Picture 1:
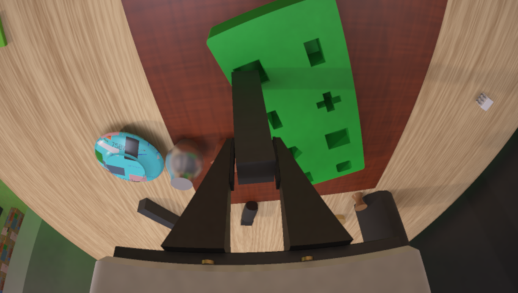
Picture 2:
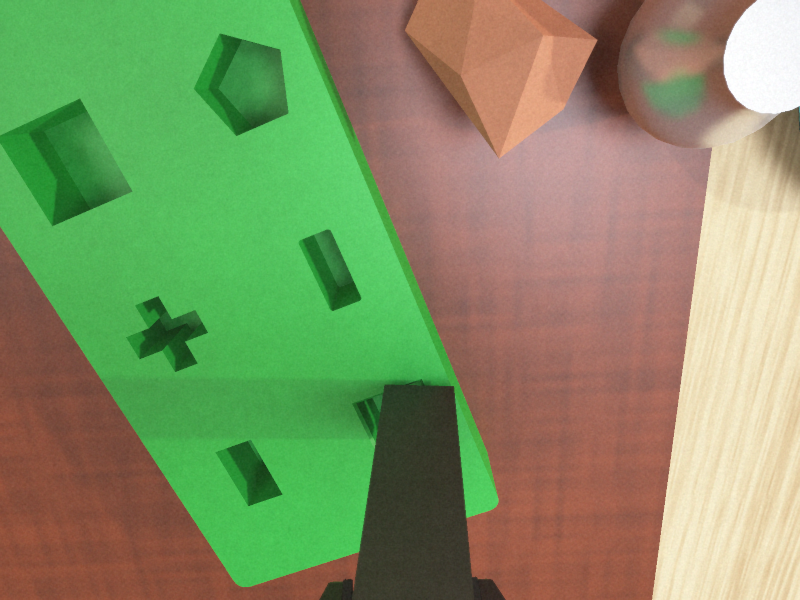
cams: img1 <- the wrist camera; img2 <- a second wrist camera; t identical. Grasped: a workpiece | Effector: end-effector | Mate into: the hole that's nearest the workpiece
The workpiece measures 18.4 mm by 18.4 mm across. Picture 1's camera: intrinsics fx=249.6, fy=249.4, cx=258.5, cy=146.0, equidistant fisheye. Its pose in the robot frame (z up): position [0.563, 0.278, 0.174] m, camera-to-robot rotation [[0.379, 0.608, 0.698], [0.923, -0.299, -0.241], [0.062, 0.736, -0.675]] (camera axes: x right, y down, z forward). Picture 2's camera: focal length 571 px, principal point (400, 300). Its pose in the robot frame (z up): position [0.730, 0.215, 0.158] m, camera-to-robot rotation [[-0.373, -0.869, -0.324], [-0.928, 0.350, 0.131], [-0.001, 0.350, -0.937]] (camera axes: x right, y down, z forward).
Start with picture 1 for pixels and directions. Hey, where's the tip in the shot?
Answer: (245, 81)

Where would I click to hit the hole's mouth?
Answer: (251, 75)

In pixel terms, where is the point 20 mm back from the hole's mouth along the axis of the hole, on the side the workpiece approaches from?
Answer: (253, 91)

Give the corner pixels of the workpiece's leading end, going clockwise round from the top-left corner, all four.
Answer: (231, 71), (258, 70), (258, 91), (233, 93)

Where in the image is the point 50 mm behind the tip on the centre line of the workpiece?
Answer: (251, 132)

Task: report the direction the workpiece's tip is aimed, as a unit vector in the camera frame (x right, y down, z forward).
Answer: [-0.11, -0.75, 0.66]

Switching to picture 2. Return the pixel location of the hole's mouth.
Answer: (400, 421)

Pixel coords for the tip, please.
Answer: (418, 415)

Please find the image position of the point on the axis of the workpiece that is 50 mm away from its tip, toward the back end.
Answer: (414, 554)

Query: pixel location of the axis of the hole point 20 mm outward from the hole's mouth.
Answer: (400, 466)

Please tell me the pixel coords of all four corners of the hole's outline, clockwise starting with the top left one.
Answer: (356, 405), (419, 382), (444, 437), (382, 458)

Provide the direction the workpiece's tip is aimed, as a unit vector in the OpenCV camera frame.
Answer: [0.05, -0.33, 0.94]

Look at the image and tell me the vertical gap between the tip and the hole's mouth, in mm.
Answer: 2.8 mm

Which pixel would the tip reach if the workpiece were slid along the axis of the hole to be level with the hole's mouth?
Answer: (418, 410)

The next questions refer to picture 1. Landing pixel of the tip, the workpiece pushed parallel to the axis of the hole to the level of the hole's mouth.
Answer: (245, 79)

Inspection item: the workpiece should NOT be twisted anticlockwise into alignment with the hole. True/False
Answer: False

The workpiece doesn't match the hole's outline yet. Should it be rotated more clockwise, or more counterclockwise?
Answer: It should be rotated more counterclockwise.

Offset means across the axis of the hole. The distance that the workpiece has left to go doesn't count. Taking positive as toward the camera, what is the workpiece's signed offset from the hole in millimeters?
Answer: -3.5 mm

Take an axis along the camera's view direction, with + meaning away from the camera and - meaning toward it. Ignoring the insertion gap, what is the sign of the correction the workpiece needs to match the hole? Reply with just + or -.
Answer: -

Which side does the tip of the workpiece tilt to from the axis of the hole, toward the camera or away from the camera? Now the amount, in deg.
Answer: toward, 1°

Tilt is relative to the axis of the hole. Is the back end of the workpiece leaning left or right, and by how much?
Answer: Right, 3°

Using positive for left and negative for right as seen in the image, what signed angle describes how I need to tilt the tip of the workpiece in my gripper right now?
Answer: -3°

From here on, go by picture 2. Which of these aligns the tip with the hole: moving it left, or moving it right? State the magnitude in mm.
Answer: left, 5.0 mm

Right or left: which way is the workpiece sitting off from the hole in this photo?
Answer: right

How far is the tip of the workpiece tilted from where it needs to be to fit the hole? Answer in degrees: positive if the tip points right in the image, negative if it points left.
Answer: +3°

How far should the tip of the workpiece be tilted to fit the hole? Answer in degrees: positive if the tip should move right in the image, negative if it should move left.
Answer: -3°
